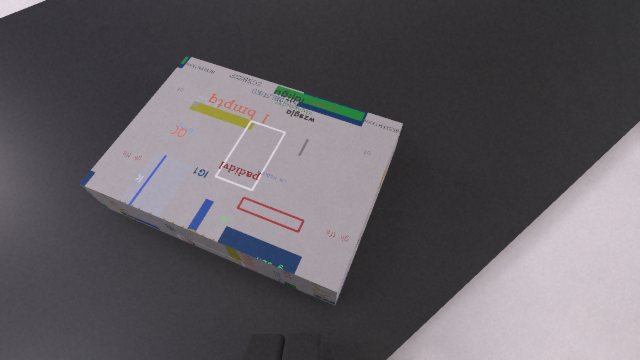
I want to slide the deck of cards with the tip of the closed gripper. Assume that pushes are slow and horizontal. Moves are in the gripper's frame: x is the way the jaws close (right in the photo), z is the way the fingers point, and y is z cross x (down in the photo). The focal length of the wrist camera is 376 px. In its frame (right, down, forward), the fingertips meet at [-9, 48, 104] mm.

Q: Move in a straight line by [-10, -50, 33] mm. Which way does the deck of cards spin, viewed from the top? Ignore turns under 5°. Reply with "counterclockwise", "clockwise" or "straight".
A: counterclockwise

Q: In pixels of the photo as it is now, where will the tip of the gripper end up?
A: [262, 170]

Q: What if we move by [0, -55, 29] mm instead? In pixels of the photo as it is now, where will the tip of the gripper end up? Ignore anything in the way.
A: [290, 155]
